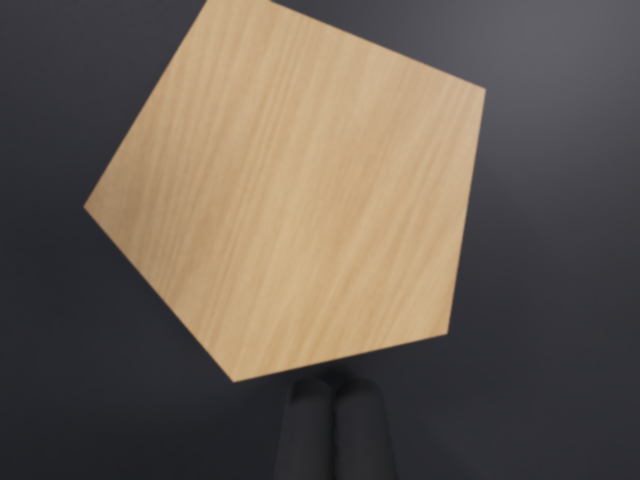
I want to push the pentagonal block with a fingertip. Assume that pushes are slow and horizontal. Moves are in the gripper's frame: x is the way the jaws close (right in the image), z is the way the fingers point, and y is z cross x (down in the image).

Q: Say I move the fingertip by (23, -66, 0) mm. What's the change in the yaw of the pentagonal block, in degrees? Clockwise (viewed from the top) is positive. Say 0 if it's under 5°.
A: -42
